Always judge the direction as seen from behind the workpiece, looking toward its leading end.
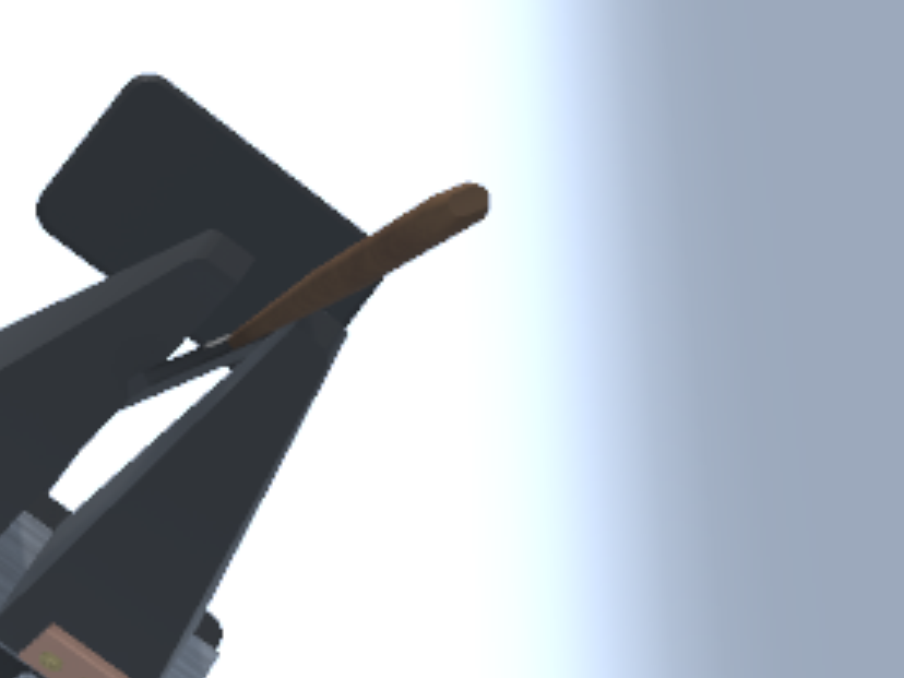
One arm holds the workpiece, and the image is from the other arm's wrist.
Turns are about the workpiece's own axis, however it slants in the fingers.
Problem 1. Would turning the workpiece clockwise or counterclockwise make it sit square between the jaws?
clockwise
